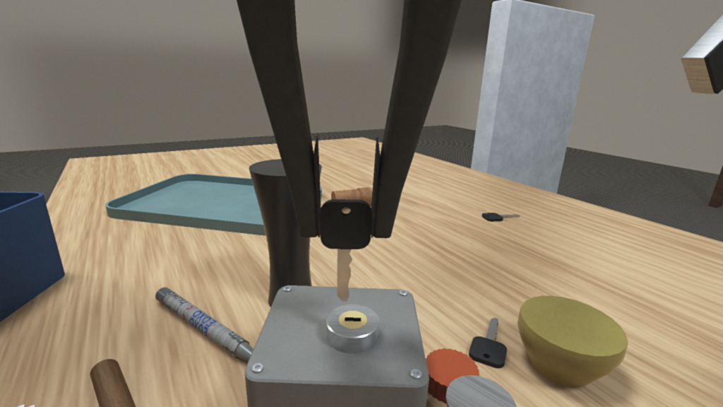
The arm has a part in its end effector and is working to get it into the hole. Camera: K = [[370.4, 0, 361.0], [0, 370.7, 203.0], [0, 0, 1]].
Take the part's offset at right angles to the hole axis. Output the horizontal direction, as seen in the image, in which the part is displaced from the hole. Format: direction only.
left

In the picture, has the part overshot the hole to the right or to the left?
It has overshot to the left.
